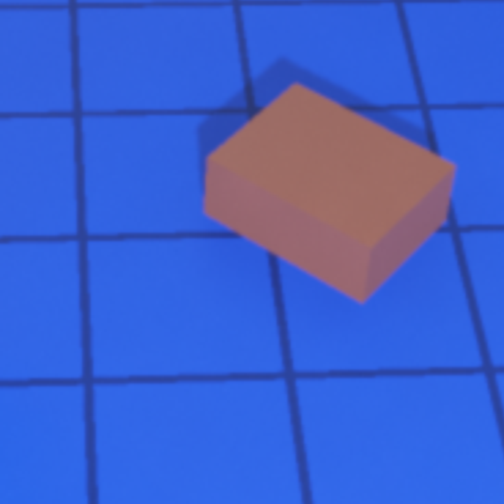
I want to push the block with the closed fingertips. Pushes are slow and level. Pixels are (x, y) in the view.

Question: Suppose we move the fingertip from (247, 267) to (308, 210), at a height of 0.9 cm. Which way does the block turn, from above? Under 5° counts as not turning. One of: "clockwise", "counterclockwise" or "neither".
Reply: neither
